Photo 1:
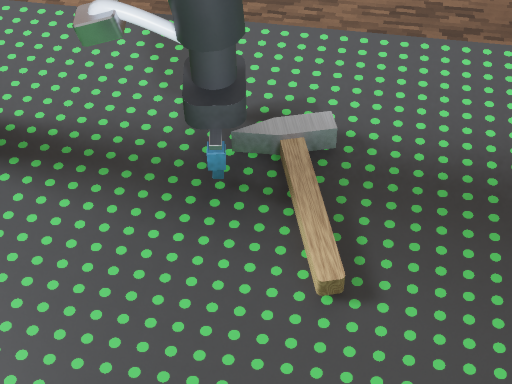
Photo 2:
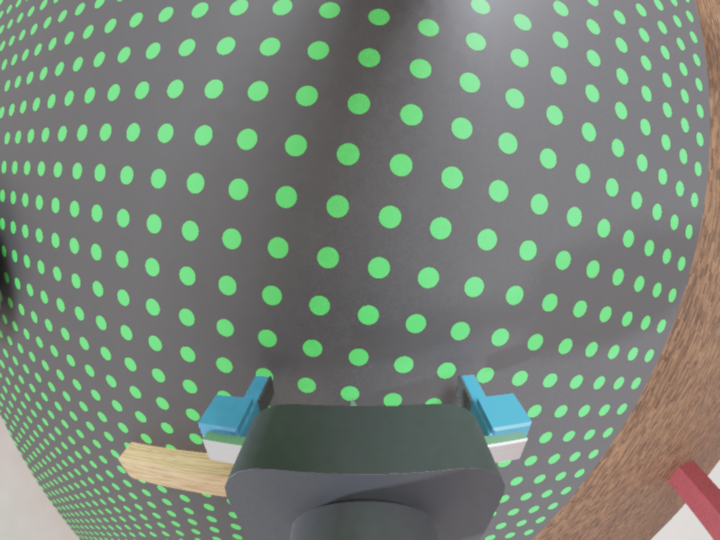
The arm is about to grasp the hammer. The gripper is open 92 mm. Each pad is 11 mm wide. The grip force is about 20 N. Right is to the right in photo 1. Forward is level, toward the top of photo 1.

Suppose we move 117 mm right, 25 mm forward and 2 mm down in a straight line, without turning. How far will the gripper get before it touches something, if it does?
About 60 mm
